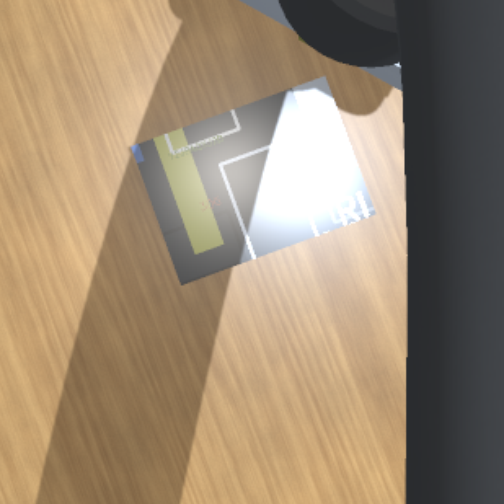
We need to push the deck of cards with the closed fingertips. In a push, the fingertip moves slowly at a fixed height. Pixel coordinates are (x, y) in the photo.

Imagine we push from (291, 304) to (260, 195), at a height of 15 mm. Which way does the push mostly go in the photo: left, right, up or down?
up

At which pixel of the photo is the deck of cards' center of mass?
(252, 180)

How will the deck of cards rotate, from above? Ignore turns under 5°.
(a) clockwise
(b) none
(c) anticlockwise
b
